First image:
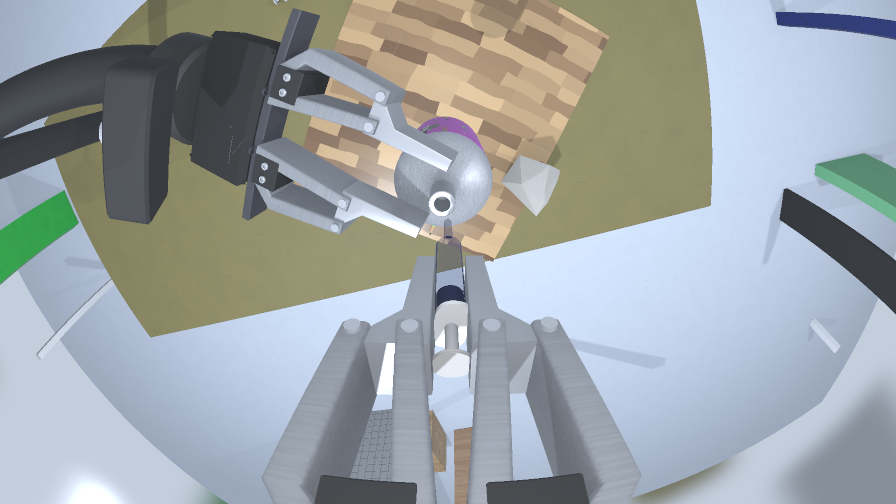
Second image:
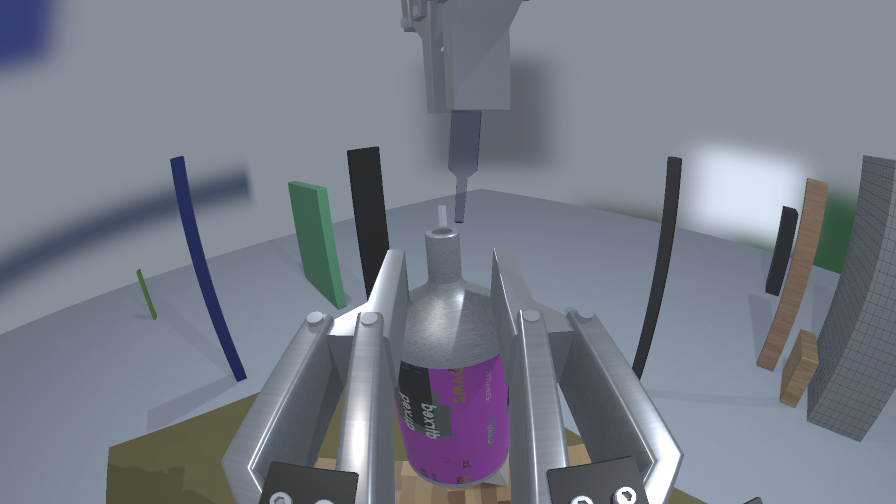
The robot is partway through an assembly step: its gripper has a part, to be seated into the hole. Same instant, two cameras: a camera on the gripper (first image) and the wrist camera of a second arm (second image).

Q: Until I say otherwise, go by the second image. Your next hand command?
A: Swing the part's rear end 7.2° left and 4.4° to the near side, pivoting on its tip. Shift the part 6.4 mm left and 5.6 mm to the near side. Then guide it straight in.
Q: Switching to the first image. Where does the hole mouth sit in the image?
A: (442, 204)
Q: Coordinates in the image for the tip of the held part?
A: (447, 221)
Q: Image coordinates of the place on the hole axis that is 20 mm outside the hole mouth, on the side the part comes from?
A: (441, 221)
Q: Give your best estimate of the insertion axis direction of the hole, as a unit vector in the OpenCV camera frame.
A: [0.00, -0.49, 0.87]
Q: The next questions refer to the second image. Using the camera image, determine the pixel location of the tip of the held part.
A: (458, 222)
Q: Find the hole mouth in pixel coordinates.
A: (441, 231)
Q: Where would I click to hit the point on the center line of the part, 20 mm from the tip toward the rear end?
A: (462, 168)
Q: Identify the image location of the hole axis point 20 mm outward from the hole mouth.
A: (438, 175)
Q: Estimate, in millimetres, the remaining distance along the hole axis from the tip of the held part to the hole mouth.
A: 1.4 mm
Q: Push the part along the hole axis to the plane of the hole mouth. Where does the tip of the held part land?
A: (459, 225)
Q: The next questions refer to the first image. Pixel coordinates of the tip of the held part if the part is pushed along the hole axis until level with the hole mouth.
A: (447, 220)
